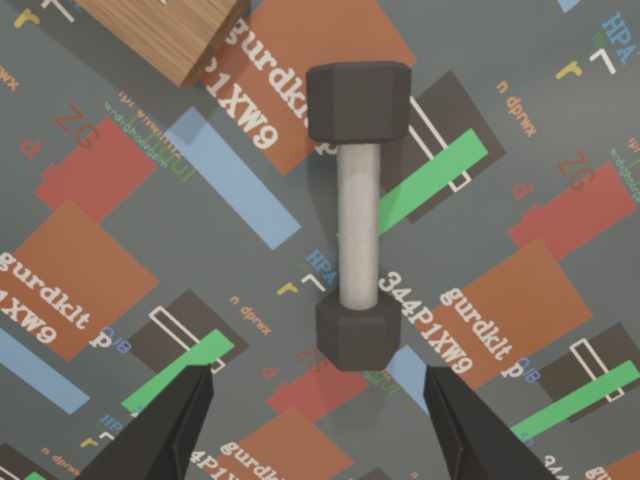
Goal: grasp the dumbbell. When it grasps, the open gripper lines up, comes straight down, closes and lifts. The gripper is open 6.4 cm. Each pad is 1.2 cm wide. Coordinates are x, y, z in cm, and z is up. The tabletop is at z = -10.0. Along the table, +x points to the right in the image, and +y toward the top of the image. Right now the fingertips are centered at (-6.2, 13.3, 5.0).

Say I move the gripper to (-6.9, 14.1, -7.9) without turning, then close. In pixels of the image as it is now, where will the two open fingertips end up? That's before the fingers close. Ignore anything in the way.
(254, 225) and (360, 226)

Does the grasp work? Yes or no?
No
